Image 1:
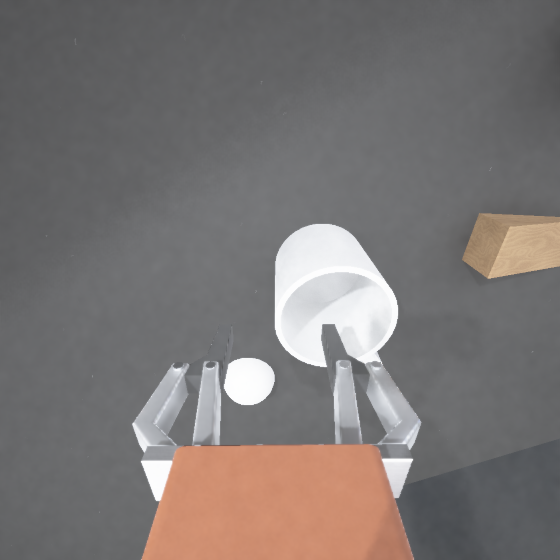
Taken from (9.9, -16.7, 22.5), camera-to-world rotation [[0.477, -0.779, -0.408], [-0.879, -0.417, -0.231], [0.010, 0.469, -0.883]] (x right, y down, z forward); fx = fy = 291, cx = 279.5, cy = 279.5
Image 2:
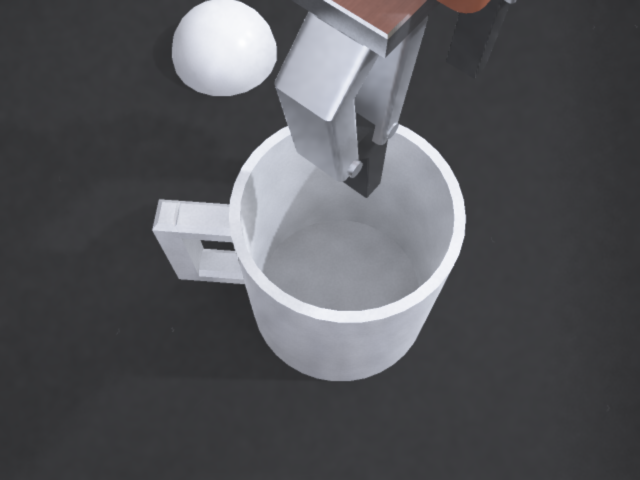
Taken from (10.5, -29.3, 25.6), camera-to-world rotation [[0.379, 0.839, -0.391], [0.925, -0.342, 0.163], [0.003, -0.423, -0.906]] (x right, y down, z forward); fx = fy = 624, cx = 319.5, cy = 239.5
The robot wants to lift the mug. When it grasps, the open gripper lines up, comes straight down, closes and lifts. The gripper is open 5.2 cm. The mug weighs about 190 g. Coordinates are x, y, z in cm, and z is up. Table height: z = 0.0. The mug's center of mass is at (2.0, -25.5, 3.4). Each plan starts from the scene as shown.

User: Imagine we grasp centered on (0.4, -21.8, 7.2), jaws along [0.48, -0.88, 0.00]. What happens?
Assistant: It's held firmly, and lifts cleanly.

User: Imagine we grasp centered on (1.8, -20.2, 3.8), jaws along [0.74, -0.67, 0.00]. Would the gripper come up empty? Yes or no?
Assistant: Yes

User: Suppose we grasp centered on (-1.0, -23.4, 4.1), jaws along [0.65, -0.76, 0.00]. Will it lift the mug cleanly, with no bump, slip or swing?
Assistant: Yes.

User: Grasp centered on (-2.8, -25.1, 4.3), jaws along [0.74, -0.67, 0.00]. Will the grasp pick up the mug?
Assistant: No

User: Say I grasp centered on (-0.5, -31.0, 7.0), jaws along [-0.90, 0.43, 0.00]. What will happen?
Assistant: The fingers miss it, and close on air.

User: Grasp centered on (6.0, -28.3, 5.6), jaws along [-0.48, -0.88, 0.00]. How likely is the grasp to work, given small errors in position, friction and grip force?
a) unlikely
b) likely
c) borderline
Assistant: a

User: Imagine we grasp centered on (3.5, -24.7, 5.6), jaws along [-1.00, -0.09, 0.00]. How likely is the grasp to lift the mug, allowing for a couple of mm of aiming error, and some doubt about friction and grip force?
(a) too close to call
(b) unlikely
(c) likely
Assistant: a
